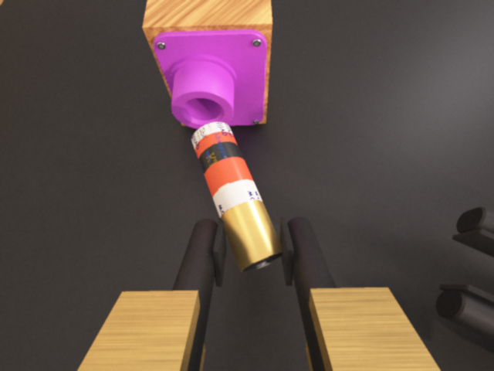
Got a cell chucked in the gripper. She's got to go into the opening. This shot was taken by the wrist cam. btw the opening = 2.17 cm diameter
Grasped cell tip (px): [211, 135]
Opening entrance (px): [202, 112]
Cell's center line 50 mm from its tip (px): [245, 221]
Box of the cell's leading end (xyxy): [191, 121, 229, 147]
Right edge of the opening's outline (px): [220, 114]
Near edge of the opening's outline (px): [203, 100]
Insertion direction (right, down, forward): [-0.01, -0.92, 0.39]
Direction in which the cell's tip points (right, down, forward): [-0.37, -0.85, 0.37]
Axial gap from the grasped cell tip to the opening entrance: 23.6 mm
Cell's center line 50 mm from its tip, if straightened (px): [207, 228]
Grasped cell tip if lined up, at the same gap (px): [200, 146]
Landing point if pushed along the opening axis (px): [212, 98]
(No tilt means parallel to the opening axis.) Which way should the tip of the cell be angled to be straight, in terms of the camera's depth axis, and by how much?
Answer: Toward the camera, 4°
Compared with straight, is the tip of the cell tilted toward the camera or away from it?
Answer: The tip is tilted 4° away from the camera.
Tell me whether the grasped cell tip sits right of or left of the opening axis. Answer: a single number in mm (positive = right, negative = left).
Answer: 5.2
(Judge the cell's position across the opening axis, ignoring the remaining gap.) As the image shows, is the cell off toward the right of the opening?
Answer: Yes
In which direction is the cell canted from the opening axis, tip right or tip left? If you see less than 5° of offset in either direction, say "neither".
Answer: Left
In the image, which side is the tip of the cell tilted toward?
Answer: Left
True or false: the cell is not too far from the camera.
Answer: True
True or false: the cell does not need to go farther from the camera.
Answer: False
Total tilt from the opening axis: 21°
